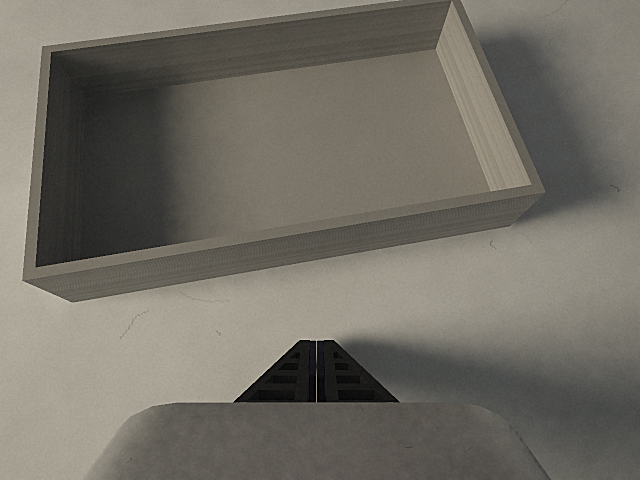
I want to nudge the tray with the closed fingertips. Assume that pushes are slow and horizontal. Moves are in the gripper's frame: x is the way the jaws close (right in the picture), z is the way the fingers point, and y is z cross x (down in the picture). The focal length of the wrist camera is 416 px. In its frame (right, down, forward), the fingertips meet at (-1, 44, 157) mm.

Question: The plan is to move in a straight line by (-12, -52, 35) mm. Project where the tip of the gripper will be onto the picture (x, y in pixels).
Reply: (289, 207)

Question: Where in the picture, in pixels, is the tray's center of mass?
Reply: (279, 145)

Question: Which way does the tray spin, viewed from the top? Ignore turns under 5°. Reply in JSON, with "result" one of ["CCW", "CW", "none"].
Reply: {"result": "none"}

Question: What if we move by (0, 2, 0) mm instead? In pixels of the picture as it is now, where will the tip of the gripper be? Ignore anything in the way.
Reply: (317, 361)

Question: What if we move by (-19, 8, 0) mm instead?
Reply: (266, 375)
